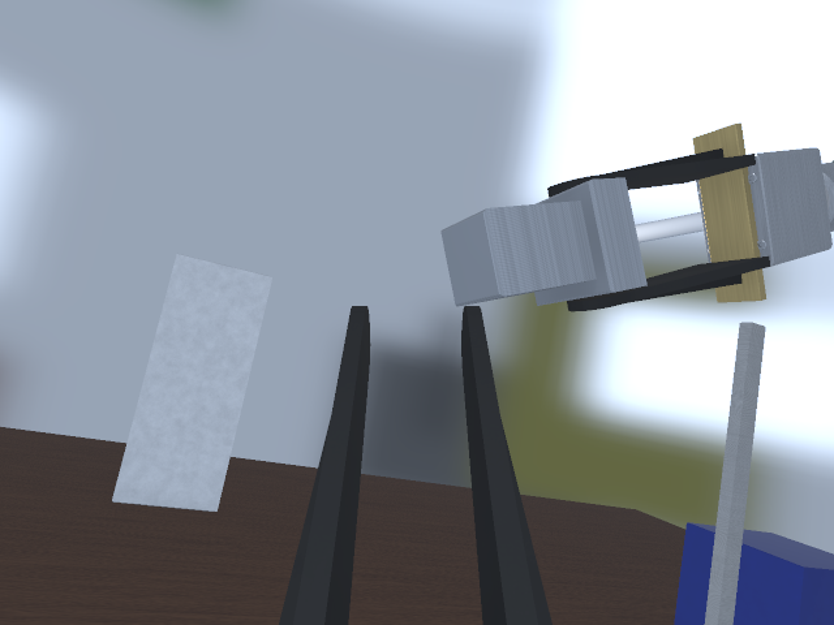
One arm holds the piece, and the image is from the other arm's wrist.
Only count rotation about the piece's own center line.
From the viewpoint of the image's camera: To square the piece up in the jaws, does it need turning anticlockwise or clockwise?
Clockwise
